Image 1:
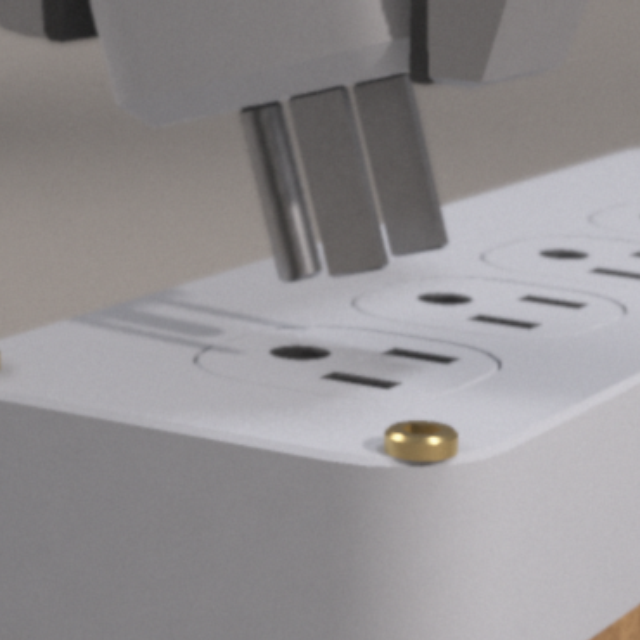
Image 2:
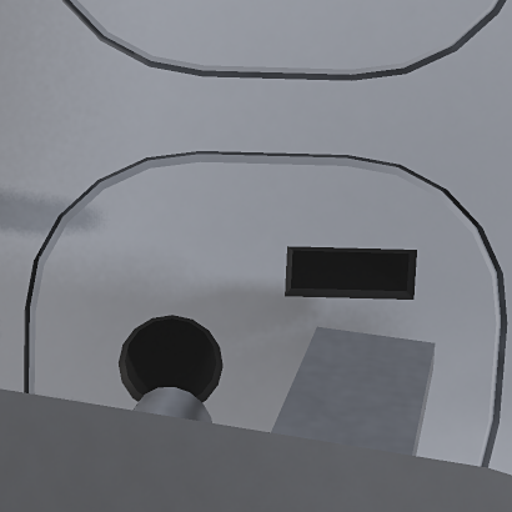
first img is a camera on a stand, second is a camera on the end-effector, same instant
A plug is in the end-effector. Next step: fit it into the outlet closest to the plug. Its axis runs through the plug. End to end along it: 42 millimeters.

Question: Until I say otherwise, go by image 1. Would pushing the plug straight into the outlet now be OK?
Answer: Not yet. Tilt the plug's rear end 14° right and 8° towards the camera, pivoting on its leading end. Then slide it straight in.
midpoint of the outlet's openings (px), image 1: (348, 360)
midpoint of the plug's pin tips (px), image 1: (349, 270)
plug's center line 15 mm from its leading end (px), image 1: (314, 125)
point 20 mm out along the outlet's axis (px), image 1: (351, 169)
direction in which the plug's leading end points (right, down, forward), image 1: [0.21, 0.95, 0.22]
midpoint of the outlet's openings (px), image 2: (263, 367)
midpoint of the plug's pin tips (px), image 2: (276, 439)
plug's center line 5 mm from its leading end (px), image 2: (258, 482)
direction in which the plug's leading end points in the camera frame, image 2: [0.28, -0.16, 0.95]
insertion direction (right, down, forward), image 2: [0.00, -0.18, 0.98]
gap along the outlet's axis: 9.6 mm
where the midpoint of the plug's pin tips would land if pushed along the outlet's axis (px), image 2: (262, 366)
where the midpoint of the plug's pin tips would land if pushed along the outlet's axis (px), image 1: (347, 360)
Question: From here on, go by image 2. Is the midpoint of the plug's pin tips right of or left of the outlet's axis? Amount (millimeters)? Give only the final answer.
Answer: 0.1 mm left
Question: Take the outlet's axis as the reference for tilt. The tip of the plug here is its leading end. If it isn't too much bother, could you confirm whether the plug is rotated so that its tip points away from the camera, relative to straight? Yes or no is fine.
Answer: Yes
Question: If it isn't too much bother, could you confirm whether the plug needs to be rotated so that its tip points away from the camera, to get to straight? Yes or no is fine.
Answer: No
